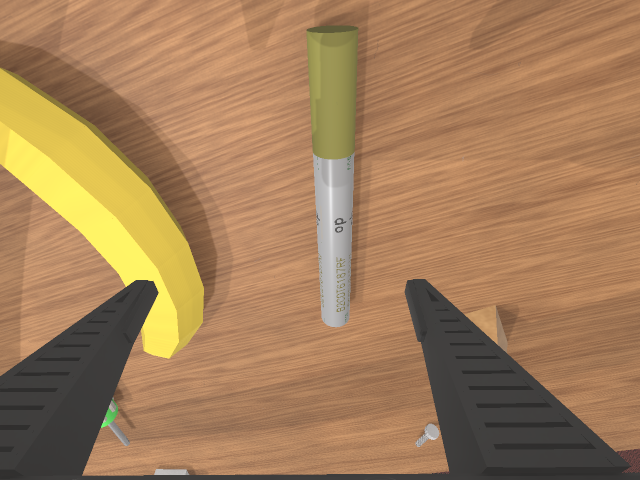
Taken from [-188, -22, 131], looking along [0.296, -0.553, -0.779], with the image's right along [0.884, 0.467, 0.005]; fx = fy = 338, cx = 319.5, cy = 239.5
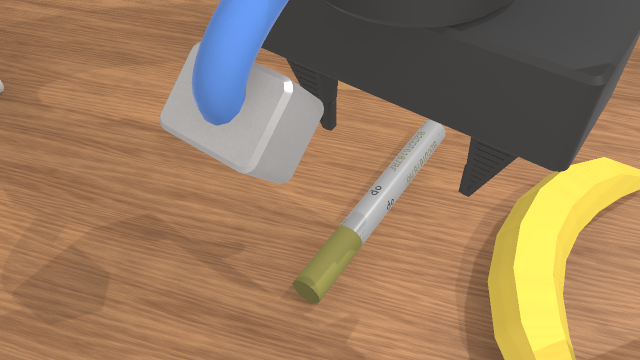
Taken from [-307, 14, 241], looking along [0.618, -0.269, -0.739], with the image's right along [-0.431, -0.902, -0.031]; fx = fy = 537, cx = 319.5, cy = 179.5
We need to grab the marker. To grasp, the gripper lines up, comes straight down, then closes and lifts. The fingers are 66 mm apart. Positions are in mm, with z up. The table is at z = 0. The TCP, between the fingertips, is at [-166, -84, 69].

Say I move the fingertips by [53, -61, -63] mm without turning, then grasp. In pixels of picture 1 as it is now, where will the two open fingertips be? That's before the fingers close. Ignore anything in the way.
[274, 300] and [393, 299]

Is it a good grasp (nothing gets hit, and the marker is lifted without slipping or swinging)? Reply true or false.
true

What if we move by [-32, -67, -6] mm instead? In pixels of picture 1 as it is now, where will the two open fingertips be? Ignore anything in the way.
[34, 360] and [217, 359]

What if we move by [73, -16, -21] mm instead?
[355, 331] and [519, 330]

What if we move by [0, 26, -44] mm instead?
[223, 137] and [426, 136]

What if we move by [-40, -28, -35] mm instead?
[64, 225] and [249, 224]

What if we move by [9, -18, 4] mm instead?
[172, 341] and [396, 341]

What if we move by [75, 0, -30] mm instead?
[377, 291] and [542, 290]

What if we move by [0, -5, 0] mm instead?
[153, 297] and [394, 296]
